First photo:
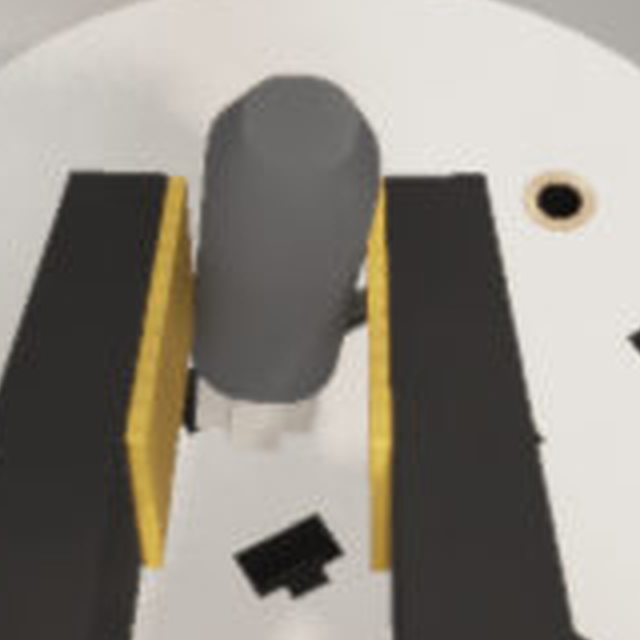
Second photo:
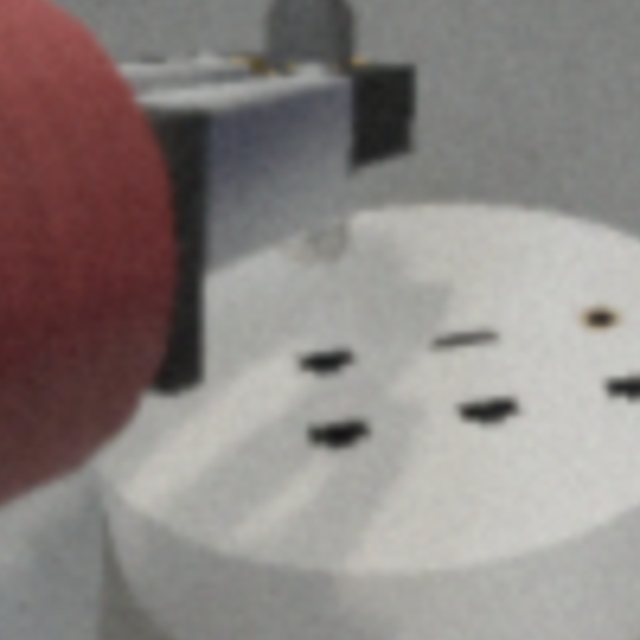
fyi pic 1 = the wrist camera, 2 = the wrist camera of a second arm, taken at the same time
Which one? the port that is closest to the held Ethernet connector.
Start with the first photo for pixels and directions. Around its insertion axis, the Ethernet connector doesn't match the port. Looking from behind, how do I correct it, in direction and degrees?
Counter-clockwise by 31°
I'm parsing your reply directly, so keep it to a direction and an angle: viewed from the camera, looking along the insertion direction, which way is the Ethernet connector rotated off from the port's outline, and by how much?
clockwise 31°
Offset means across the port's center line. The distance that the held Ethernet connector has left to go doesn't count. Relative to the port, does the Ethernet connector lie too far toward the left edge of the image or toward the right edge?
It lies too far toward the left edge.
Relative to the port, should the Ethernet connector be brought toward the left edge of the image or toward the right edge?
It should be brought toward the right edge.
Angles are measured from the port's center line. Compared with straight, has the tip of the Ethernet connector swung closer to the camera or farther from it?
farther
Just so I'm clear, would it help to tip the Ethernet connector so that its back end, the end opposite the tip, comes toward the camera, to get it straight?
No
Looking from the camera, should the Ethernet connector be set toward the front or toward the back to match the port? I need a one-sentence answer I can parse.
It should be set toward the front.
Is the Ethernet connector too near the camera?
No
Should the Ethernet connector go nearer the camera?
Yes
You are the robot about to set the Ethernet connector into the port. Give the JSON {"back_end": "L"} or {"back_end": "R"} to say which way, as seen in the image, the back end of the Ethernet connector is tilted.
{"back_end": "R"}
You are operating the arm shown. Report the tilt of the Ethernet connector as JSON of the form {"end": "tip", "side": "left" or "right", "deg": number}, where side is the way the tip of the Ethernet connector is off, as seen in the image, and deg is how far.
{"end": "tip", "side": "left", "deg": 7}
